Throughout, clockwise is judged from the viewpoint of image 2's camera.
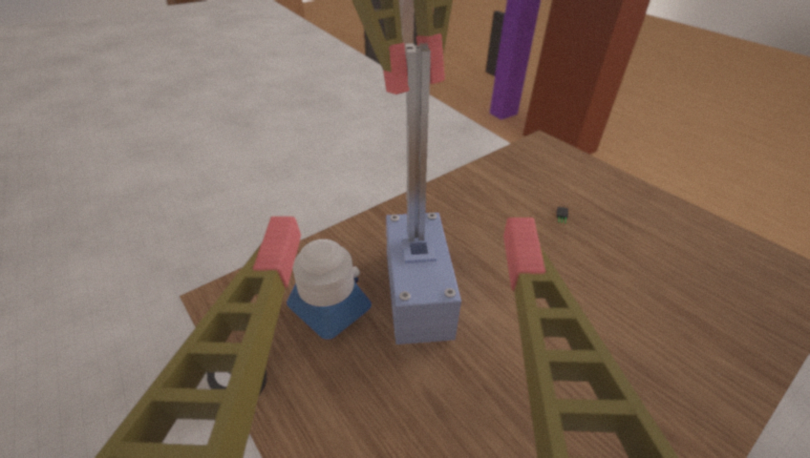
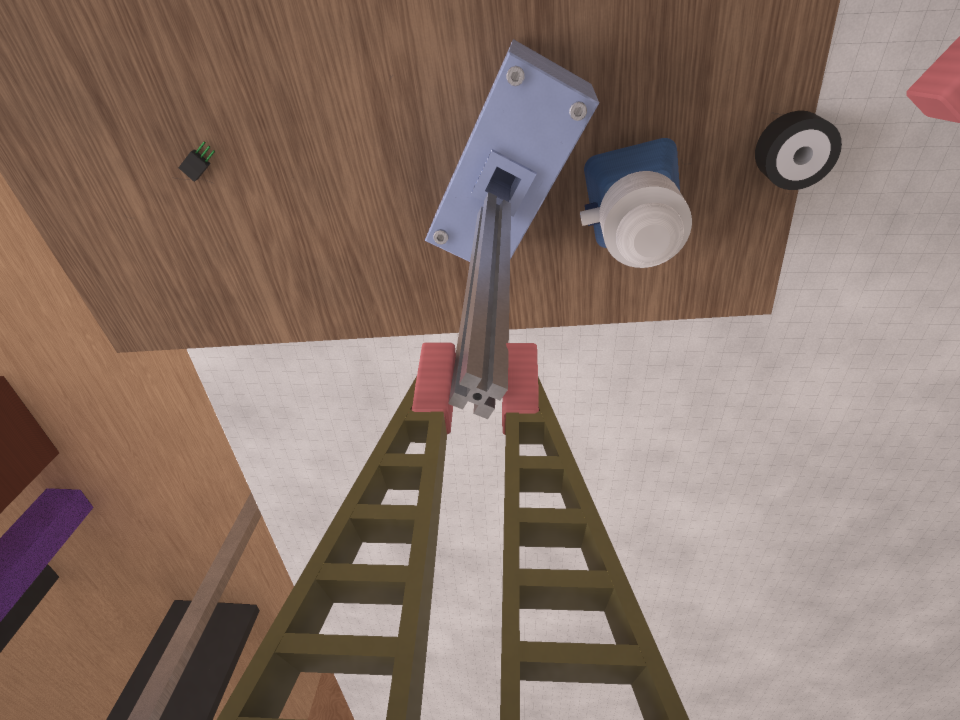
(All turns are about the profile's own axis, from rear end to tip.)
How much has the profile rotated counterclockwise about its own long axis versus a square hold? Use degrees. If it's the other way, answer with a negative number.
-27.1
